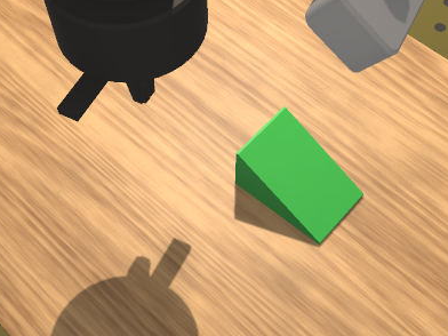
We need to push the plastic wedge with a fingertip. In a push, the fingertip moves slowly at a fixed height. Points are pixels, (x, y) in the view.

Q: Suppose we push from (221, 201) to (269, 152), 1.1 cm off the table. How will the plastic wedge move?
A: It slides, and turns clockwise by about 40° (seen from above).
